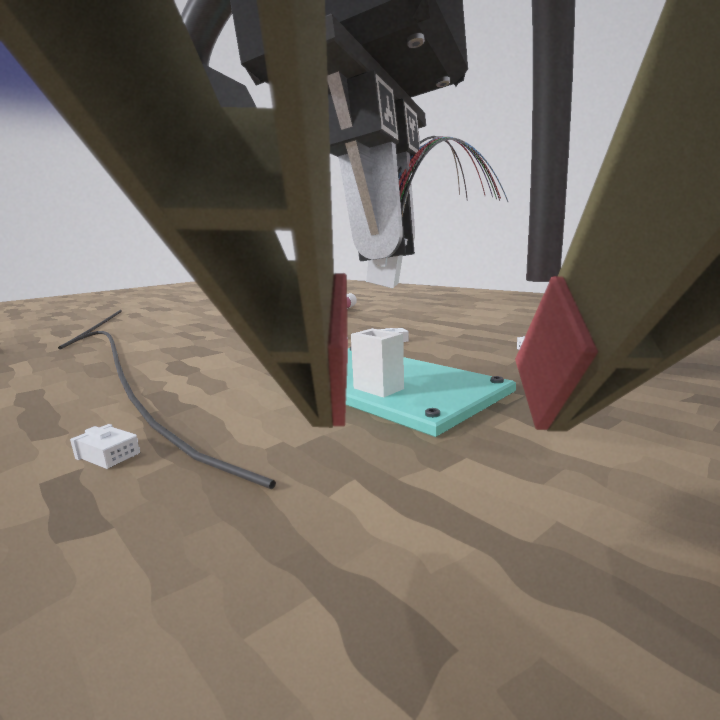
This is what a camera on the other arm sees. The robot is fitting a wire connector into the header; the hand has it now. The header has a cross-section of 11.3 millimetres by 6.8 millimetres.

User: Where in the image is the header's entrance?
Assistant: [376, 333]
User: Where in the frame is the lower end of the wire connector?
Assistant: [382, 282]
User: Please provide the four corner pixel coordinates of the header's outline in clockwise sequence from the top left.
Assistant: [360, 333], [372, 330], [393, 334], [381, 337]
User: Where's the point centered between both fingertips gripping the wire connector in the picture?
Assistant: [387, 257]
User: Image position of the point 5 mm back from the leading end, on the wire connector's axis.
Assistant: [384, 270]
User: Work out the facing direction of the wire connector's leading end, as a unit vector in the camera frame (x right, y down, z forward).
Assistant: [-0.10, 0.86, 0.51]
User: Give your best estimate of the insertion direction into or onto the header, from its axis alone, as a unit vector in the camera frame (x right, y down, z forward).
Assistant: [0.05, 0.96, 0.28]
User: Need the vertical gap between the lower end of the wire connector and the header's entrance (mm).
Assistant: 19.1 mm
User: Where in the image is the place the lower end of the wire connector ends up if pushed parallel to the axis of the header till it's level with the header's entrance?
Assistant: [384, 331]
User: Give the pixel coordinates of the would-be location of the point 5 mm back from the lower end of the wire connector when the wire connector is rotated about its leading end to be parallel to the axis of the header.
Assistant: [381, 269]
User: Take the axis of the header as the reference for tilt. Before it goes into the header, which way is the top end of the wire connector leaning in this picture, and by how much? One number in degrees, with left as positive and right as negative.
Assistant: -9°
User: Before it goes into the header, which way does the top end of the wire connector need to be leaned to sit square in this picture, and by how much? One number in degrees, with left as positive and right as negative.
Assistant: 9°
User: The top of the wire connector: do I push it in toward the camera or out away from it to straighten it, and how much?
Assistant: Out away from the camera, 14 degrees
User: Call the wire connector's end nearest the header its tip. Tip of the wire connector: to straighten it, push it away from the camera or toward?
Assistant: Toward
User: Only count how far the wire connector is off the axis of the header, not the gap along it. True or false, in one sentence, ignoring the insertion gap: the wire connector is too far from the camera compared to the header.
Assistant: True, it is too far from the camera.
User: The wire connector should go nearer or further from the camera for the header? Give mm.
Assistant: Nearer, 3.3 mm.
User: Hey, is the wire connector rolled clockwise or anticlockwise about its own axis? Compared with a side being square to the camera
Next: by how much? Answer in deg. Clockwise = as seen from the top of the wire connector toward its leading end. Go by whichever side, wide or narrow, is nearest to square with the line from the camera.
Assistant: clockwise, 18°
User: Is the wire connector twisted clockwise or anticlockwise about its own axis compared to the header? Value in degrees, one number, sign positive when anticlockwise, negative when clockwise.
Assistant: +23
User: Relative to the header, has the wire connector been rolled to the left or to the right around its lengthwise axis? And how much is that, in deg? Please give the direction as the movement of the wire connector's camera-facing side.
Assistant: right, 23°
